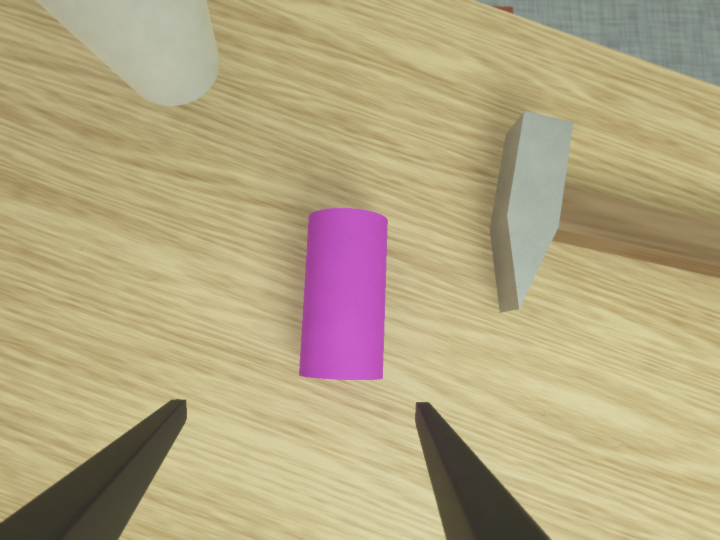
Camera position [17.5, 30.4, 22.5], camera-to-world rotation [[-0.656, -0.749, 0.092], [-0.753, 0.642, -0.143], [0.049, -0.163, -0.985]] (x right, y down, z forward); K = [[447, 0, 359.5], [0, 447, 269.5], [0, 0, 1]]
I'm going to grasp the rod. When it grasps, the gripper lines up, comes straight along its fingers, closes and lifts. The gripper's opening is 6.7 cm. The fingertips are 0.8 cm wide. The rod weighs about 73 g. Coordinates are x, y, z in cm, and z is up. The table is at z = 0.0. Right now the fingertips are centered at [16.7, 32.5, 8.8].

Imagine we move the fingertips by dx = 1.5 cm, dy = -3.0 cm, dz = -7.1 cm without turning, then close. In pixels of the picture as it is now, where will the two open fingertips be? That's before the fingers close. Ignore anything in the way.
[271, 317] and [416, 319]

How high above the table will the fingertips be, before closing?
1.8 cm

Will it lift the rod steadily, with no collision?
Yes

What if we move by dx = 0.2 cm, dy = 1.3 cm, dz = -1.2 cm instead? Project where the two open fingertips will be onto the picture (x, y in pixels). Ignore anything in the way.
[162, 426] and [375, 428]

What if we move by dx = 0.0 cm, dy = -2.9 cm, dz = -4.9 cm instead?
[284, 343] and [446, 345]

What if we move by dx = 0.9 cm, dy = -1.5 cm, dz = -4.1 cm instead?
[237, 349] and [408, 351]

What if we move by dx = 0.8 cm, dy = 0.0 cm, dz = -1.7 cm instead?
[189, 382] and [390, 385]
